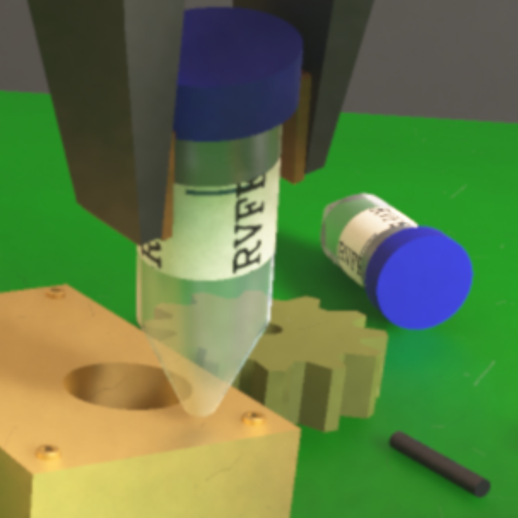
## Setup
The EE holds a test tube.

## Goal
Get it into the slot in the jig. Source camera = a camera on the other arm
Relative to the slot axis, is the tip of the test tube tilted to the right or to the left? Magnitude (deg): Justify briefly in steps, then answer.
Tip at [199, 406]
50 mm back along its center line: [209, 138]
If it were straight, that would be at [230, 106]
The difference has a component of 19.5 px to the left
At about 6.77 px/mm, that's 19.5 / 6.77 = 2.9 mm
Its top leans asin(2.9 / 50) = 3° that way, so its tip points to the right
Answer: Right, 3°
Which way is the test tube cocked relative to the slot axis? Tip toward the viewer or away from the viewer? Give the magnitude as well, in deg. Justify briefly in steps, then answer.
If it were straight, the test tube would be seen about 68° from end-on
It's seen about 52° from end-on
Its top leans 68 - 52 = 16° toward the viewer, so its tip points away from the viewer
Answer: Away, 16°
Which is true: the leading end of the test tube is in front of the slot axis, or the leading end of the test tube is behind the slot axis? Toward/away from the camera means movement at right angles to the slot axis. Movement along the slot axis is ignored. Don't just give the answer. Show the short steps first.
Tip at [199, 406], slot at [127, 385]
Gap along the axis ≈ 2.7 mm
Pushed straight in, it lands at [198, 421]
Its miss has a component of 30.5 px toward the viewer
Scale that way ≈ 2.18 px/mm
Offset = 30.5 / 2.18 = 14.0 mm
Answer: In front
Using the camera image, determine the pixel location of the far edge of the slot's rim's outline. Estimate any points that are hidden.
[130, 363]
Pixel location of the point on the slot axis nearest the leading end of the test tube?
[128, 371]
